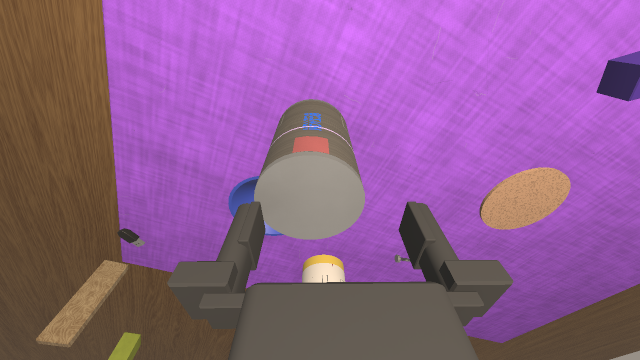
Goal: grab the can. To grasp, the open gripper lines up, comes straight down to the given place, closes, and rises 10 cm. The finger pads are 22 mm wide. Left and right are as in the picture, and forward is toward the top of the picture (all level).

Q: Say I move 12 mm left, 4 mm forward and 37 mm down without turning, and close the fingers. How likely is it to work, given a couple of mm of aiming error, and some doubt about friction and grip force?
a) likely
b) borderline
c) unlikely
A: a

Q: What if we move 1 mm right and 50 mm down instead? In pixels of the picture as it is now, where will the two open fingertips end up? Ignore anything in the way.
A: (276, 172) and (384, 172)

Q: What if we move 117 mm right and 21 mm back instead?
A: (440, 236) and (566, 236)

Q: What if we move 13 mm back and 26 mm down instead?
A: (272, 204) and (388, 204)

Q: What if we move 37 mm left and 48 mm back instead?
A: (223, 263) and (340, 262)

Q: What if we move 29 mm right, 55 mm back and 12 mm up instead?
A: (311, 282) and (430, 281)

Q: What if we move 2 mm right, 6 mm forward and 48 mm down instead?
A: (276, 167) and (387, 167)

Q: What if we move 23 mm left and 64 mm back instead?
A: (245, 275) and (356, 274)

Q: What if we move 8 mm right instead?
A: (275, 216) and (414, 216)
